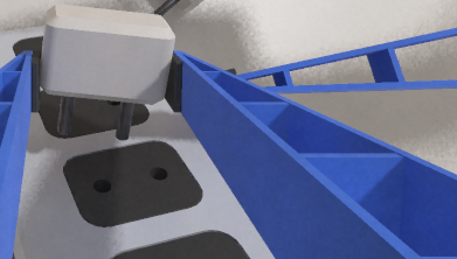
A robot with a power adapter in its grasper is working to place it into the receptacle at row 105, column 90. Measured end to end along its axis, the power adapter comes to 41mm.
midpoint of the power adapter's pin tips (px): [92, 135]
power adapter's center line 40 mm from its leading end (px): [110, 18]
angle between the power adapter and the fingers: 80 degrees
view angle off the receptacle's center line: 53 degrees
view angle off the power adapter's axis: 61 degrees
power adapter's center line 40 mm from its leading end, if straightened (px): [94, 27]
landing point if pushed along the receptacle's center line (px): [92, 157]
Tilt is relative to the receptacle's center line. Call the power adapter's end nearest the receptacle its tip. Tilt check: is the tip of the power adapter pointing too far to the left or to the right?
left
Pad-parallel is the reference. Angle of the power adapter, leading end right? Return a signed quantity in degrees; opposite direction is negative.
-7
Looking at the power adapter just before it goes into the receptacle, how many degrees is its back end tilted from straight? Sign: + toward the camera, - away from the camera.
-11°
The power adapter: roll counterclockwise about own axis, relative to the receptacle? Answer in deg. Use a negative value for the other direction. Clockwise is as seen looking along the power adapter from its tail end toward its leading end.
-16
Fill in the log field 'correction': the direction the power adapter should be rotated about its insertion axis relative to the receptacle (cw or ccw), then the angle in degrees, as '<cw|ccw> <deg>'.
ccw 16
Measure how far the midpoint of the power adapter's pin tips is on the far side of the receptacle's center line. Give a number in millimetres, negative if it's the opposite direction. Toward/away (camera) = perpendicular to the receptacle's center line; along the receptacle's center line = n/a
-28
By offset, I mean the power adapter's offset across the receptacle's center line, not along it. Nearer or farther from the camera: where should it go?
farther
